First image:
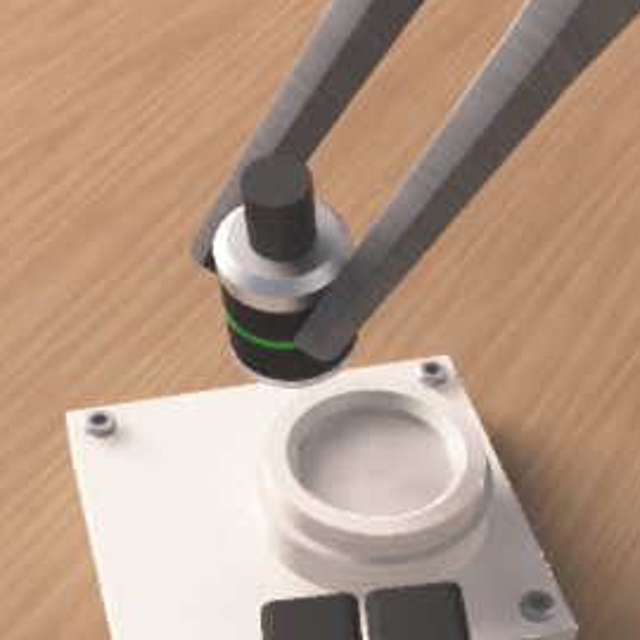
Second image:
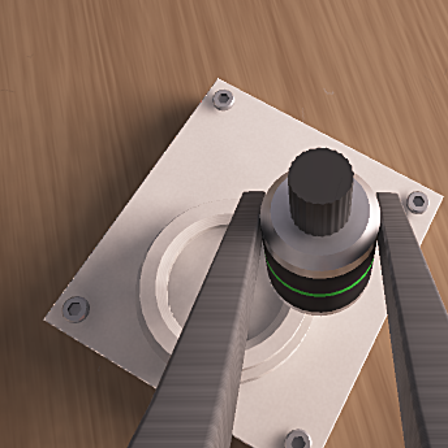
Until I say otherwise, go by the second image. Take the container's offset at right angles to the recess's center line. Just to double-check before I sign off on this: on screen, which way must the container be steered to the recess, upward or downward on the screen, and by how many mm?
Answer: Downward, 0.8 mm
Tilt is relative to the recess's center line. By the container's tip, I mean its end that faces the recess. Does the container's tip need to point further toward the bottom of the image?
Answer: No
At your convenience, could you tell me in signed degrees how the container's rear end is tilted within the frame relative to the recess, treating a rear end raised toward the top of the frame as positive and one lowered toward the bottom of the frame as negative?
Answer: +10°
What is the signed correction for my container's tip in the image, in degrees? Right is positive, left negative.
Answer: -4°
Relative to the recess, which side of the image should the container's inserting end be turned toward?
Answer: Left
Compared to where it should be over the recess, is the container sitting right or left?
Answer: right
